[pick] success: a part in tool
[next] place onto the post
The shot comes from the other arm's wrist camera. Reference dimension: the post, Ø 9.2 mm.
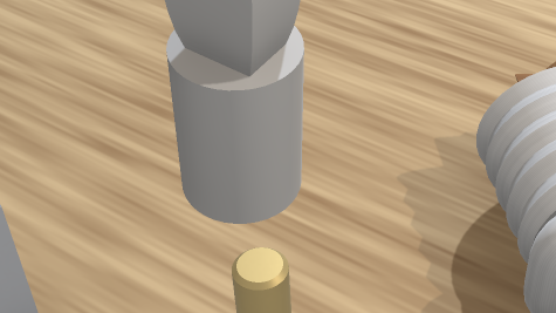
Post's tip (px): [259, 264]
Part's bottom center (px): [242, 180]
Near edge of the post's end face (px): [261, 282]
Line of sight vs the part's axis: 44 deg
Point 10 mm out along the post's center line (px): [255, 219]
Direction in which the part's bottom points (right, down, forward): [-0.05, 0.72, 0.69]
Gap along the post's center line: 19 mm
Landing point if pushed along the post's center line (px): [251, 270]

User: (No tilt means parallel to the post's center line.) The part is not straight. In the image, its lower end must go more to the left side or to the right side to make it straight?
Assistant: right

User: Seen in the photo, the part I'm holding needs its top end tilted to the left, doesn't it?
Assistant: Yes

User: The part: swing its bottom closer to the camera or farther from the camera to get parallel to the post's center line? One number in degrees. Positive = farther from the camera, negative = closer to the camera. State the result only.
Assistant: -5

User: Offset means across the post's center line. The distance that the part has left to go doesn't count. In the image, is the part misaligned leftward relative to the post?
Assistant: Yes

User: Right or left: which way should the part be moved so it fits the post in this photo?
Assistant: right

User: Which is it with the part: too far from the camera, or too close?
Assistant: Too close to the camera, 1 mm.

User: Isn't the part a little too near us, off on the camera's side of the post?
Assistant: Yes
